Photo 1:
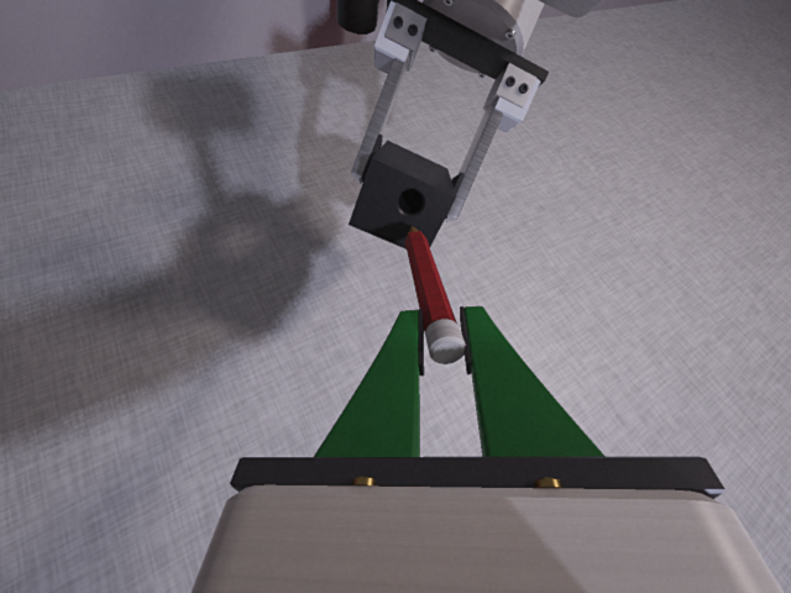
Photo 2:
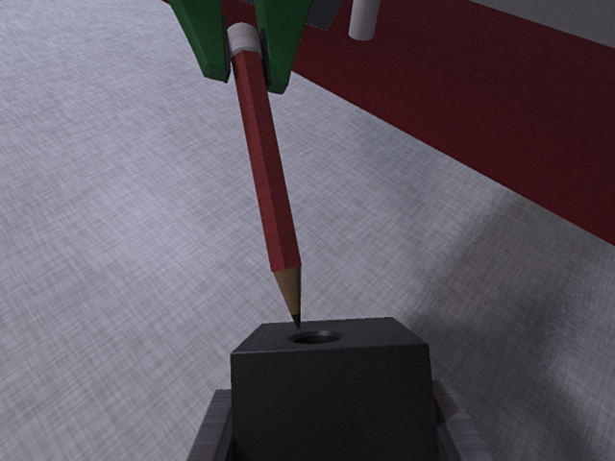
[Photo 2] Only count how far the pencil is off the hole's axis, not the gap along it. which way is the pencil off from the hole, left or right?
left
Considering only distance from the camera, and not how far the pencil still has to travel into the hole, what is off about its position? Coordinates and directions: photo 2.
It is too far from the camera
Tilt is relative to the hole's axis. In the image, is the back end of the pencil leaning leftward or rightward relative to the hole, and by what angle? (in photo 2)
Leftward, 8°
